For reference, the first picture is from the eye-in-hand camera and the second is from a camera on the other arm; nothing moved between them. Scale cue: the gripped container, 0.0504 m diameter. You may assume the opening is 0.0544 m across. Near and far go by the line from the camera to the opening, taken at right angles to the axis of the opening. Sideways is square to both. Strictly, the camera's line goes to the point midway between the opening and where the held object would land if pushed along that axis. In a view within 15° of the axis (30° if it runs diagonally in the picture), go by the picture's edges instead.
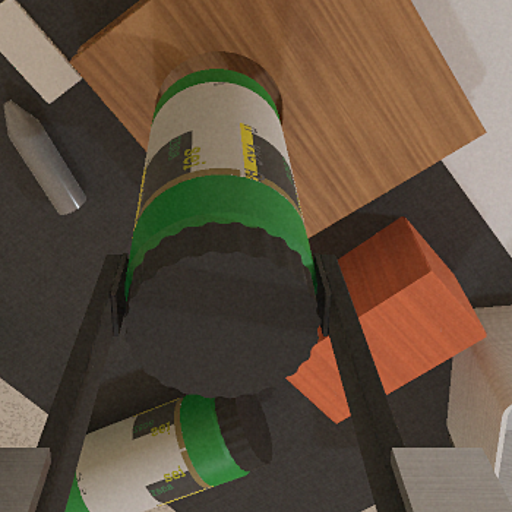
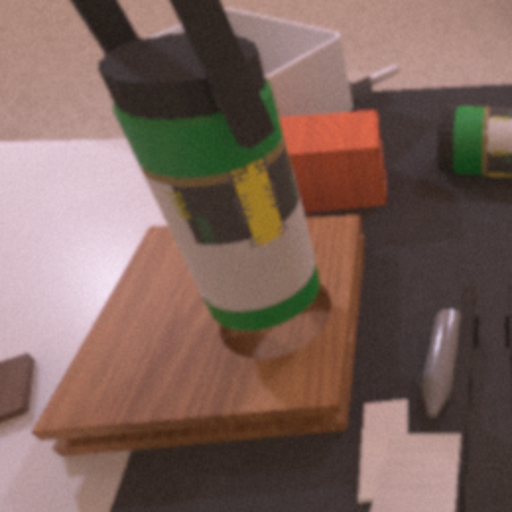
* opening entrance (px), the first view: [219, 114]
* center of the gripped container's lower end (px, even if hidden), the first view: [215, 127]
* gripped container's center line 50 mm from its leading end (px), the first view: [218, 192]
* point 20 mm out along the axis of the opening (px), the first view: [219, 132]
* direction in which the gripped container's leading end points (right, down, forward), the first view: [-0.02, -0.52, 0.86]
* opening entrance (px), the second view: [277, 313]
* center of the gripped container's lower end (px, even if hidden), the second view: [266, 293]
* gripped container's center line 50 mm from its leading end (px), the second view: [237, 210]
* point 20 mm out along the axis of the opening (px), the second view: [266, 287]
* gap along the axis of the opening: 18 mm
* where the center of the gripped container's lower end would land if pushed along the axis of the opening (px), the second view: [276, 316]
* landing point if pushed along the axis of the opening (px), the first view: [216, 111]
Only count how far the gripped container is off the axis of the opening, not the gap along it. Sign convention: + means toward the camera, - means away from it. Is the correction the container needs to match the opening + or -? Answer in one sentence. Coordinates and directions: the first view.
The correction is -.
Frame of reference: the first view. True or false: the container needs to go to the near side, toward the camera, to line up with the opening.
False
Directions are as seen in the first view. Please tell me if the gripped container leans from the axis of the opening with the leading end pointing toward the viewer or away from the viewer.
toward
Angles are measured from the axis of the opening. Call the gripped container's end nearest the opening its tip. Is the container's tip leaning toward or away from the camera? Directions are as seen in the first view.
It's leaning toward the camera.
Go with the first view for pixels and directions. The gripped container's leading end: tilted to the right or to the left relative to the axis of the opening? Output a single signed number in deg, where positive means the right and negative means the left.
-1
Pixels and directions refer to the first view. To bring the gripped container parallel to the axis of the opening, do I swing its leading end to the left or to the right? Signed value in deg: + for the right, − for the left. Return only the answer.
1
